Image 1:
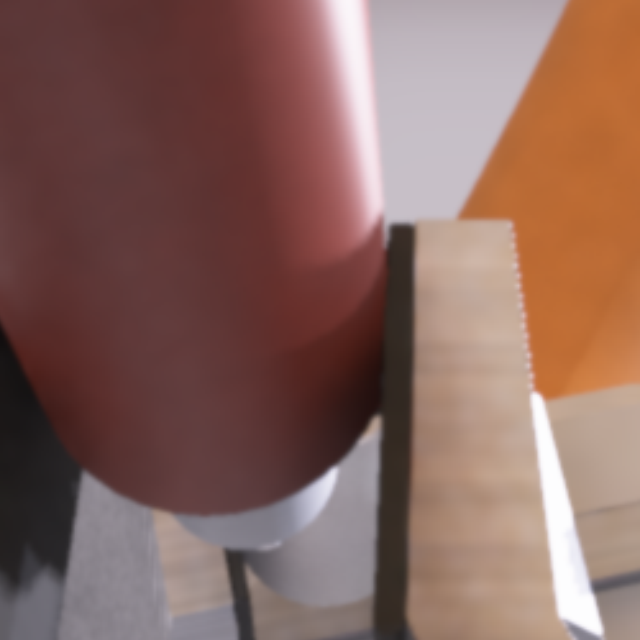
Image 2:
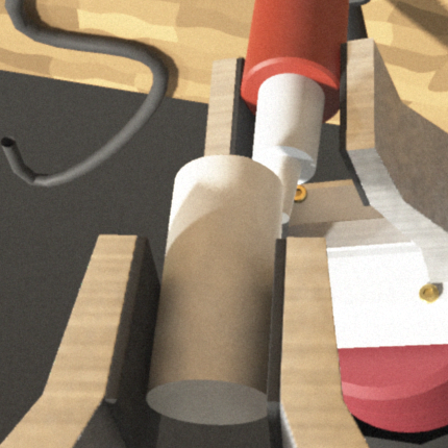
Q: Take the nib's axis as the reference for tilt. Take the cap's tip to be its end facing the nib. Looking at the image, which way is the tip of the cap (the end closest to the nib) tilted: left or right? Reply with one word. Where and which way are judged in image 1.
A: right
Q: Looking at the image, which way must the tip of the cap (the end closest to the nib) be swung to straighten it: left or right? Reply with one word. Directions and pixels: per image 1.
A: left
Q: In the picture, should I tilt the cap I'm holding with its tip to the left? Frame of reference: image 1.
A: Yes
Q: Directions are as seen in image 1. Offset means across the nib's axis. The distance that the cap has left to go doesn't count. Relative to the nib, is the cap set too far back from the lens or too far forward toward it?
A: Too far back from the lens, 14 mm.
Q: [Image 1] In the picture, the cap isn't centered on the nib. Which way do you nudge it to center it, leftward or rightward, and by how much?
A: Leftward, 6 mm
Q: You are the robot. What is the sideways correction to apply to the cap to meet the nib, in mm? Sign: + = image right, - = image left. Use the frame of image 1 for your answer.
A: -6 mm
